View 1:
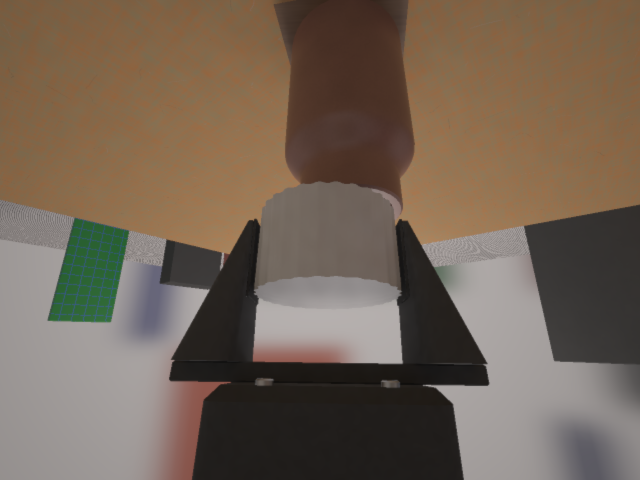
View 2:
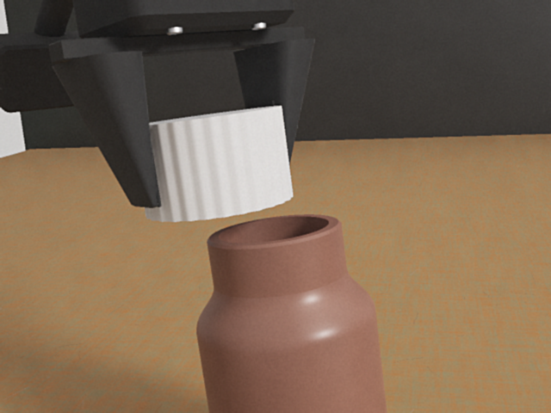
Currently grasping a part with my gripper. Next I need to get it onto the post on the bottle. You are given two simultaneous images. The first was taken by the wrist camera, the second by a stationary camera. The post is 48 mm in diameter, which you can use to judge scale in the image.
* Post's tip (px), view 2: (273, 228)
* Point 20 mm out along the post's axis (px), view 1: (351, 254)
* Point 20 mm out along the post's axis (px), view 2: (266, 173)
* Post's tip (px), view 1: (350, 214)
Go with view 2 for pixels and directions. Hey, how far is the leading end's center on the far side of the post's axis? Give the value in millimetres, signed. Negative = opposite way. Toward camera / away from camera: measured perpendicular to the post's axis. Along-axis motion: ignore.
+6.2
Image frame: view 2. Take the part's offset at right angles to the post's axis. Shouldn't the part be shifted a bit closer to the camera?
Yes
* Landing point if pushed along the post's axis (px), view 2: (224, 232)
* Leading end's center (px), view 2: (219, 205)
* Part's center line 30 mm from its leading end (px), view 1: (327, 291)
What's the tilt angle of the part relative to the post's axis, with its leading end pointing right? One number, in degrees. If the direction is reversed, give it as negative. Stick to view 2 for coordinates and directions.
0
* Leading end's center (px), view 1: (327, 218)
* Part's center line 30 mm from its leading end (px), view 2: (207, 121)
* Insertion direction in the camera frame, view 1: [0.01, -0.92, 0.39]
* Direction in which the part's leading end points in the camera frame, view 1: [0.01, -0.92, 0.39]
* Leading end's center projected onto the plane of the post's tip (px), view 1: (327, 196)
